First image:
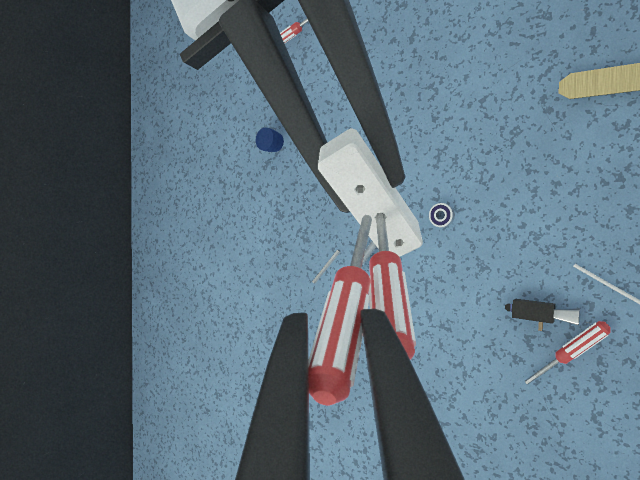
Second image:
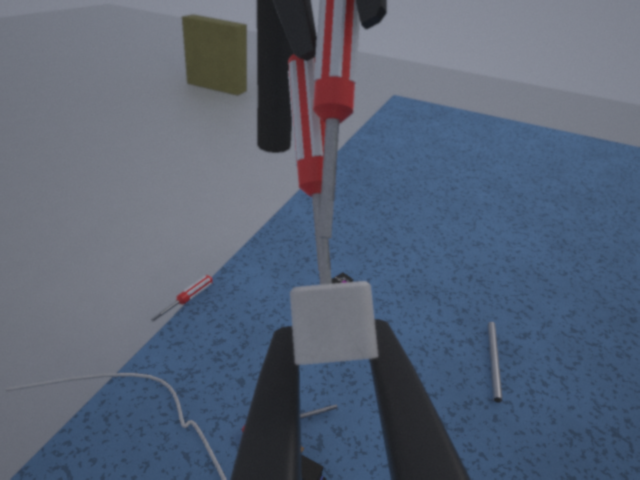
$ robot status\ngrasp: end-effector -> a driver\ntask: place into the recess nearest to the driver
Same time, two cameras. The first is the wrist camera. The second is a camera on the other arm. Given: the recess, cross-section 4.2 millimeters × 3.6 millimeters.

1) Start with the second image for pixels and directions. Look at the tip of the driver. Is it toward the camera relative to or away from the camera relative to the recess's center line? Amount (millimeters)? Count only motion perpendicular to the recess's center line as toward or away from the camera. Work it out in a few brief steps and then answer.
The second image: tip at (325, 238), recess at (327, 287)
The first image: tip at (367, 218), recess at (360, 189)
Let g be the gap along the axis, d the offset away from the second image's camera, and s the offset to the right in the second image
s ≈ 0.5 mm
In the second image it looks 13.1 mm out along the axis: 1.0 g - 0.04 d = 13.1
In the first image it looks 10.7 mm out along the axis: 0.47 g + 0.77 d + 0.42 s = 10.7
Solving: g = 13.3 mm, d = 5.5 mm
Answer: away, 5.5 mm

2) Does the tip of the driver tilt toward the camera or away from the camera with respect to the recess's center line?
away

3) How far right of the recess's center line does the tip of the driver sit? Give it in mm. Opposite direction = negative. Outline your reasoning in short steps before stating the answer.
Tip at (325, 238), recess at (327, 287)
Gap along the axis ≈ 13.3 mm
Pushed straight in, it lands at (329, 287)
Its miss has a component of 2.0 px right
Scale that way ≈ 3.89 px/mm
Offset = 2.0 / 3.89 = 0.5 mm
Answer: 0.5

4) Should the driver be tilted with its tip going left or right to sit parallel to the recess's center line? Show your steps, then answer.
Tip at (325, 238)
50 mm back along its center line: (336, 58)
If it were straight, that would be at (309, 64)
The difference has a component of 26.7 px right
At about 3.57 px/mm, that's 26.7 / 3.57 = 7.5 mm
Its back end leans asin(7.5 / 50) = 9° that way, so its tip points left
Answer: right
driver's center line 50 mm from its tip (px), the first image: (344, 314)
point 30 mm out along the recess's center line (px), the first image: (361, 232)
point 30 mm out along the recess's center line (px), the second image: (317, 172)
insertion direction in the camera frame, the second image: [0.09, 0.99, -0.14]
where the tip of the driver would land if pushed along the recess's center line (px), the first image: (366, 200)
